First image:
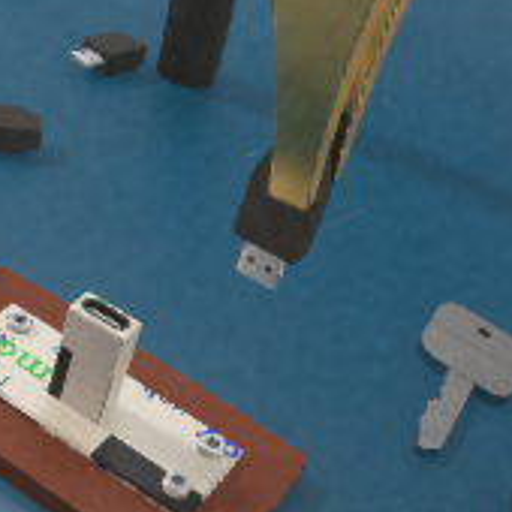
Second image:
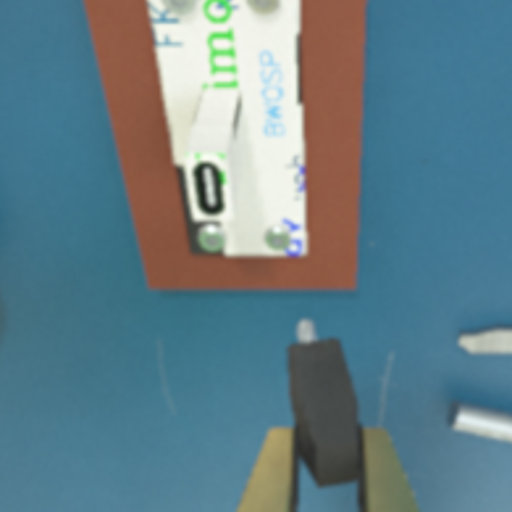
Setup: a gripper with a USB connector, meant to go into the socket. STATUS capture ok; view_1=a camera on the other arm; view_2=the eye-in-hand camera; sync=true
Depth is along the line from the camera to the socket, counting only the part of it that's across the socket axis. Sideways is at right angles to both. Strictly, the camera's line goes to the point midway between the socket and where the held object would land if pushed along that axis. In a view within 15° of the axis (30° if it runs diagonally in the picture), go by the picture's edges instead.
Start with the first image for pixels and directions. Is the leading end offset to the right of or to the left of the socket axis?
Right
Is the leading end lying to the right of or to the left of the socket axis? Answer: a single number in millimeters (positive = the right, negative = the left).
+24.0
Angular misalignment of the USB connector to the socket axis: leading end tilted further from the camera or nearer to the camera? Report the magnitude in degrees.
Nearer, 11 deg
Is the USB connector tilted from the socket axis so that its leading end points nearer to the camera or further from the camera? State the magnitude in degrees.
Nearer, 11 deg
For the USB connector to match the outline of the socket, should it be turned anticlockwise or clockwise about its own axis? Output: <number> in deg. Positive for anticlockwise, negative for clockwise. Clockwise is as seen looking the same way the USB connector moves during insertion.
0
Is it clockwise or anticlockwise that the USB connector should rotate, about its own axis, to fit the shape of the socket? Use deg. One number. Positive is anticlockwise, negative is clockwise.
0
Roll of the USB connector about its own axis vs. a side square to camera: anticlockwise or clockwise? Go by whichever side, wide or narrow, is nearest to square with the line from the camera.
Clockwise
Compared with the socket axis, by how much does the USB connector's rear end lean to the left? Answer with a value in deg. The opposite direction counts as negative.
-2
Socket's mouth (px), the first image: [106, 314]
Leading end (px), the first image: [255, 278]
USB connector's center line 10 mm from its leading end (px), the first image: [274, 229]
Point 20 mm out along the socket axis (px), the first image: [130, 225]
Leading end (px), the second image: [306, 337]
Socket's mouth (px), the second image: [209, 189]
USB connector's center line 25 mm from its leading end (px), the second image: [336, 463]
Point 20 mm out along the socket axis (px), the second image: [190, 271]
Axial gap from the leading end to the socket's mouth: 12.6 mm
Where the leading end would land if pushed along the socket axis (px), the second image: [307, 286]
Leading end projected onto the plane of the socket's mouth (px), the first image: [235, 331]
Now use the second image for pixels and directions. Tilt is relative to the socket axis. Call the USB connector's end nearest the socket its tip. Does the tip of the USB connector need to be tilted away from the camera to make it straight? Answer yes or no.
no
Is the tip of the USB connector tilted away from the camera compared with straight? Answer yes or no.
yes
